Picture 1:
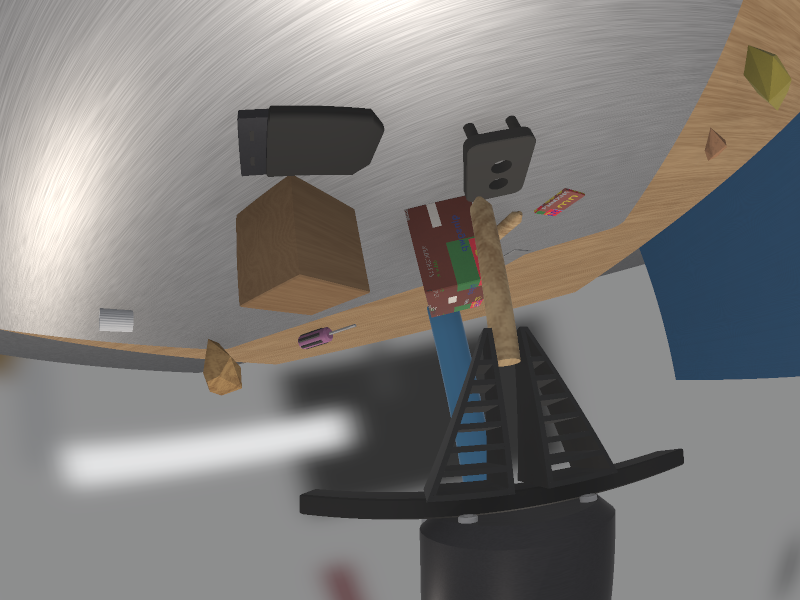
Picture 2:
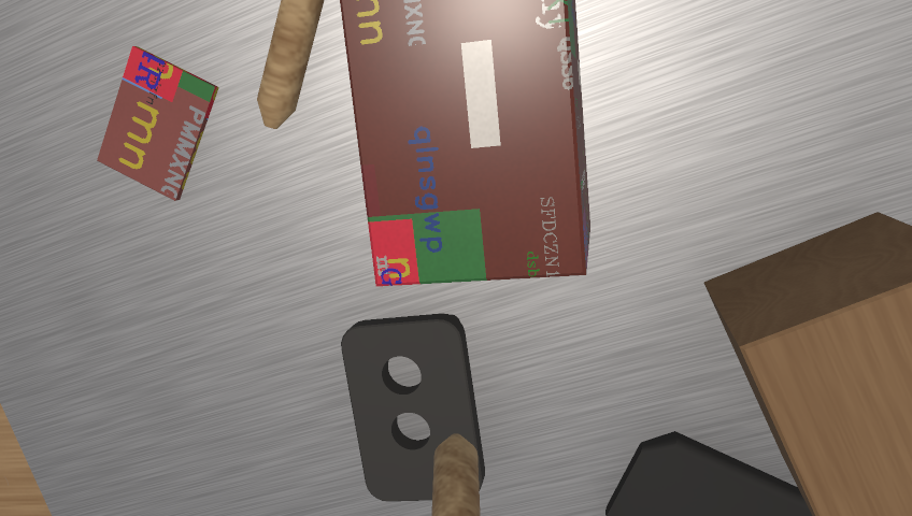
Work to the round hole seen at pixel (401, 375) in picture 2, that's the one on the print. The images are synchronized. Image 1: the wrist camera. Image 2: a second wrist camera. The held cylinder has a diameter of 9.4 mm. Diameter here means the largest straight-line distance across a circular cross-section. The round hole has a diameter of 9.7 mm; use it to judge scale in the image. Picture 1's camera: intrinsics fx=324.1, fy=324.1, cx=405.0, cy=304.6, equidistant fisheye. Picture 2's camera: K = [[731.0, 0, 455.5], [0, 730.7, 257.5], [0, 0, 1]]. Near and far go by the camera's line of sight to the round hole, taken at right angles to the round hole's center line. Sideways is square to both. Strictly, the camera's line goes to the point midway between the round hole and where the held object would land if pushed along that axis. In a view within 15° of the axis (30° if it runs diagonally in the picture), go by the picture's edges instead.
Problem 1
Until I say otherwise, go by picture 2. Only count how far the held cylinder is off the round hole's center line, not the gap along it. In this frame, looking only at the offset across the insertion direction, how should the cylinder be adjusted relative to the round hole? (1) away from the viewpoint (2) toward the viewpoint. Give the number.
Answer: 2
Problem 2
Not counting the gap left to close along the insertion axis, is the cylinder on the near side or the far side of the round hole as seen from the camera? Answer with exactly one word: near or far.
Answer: far
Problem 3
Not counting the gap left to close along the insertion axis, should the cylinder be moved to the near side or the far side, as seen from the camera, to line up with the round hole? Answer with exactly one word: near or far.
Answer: near
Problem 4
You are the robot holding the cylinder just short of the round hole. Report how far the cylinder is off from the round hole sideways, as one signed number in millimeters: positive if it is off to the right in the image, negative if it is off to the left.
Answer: +18 mm
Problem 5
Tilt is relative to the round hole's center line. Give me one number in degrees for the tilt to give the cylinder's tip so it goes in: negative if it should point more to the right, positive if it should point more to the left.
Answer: -15.3°
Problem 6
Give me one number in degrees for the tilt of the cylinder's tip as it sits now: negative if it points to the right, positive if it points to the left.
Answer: +15.3°
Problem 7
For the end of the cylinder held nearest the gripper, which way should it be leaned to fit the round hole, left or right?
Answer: left
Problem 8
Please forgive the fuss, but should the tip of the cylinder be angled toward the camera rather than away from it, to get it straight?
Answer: No
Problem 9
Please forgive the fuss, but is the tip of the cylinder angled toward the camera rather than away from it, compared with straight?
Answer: Yes
